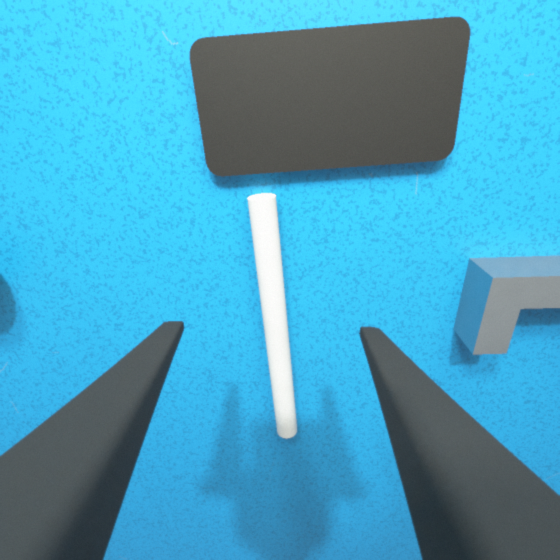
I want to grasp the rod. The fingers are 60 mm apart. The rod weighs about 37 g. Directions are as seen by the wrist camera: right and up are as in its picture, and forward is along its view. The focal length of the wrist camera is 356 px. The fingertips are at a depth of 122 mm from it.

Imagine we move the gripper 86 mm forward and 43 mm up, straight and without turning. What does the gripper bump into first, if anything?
Nothing

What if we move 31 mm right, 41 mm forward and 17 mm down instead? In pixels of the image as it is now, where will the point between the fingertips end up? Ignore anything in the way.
[342, 354]

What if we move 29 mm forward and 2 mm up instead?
[273, 314]

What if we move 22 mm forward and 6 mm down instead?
[273, 335]

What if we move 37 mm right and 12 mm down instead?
[380, 363]
